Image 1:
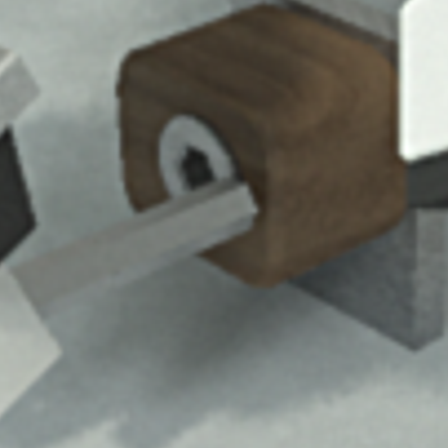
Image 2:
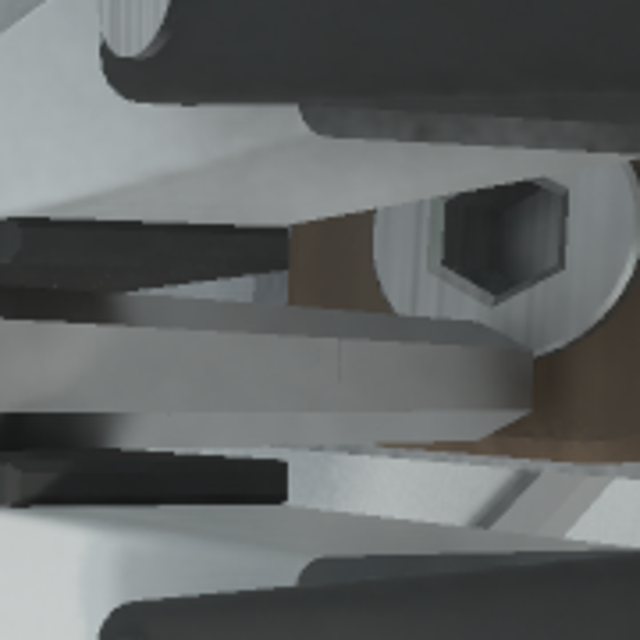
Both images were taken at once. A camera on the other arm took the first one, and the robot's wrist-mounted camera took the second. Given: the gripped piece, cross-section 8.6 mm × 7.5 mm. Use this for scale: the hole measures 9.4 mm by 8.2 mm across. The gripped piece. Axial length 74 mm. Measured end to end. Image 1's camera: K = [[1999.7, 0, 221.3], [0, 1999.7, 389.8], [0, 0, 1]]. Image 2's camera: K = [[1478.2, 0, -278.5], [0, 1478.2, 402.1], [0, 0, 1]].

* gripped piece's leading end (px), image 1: (240, 201)
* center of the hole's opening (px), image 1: (196, 175)
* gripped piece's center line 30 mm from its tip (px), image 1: (83, 270)
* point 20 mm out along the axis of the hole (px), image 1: (93, 218)
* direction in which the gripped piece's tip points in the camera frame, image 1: [0.76, -0.38, 0.52]
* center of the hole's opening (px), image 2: (495, 231)
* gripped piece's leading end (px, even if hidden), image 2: (481, 380)
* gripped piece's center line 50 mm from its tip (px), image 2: (45, 369)
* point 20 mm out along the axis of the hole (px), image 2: (356, 207)
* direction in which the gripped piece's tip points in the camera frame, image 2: [0.77, 0.00, 0.63]
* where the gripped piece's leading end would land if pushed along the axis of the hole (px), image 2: (482, 381)
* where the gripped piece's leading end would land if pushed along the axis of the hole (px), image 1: (241, 201)

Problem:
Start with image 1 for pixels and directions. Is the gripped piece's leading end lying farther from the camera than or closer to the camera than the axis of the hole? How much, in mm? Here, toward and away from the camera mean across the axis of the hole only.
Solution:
closer, 9 mm

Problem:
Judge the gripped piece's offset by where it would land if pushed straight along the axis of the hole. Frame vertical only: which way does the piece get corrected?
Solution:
Toward the top

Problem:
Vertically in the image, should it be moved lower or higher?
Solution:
Higher

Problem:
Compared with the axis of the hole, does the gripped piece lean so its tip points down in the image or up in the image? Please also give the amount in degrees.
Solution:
0°
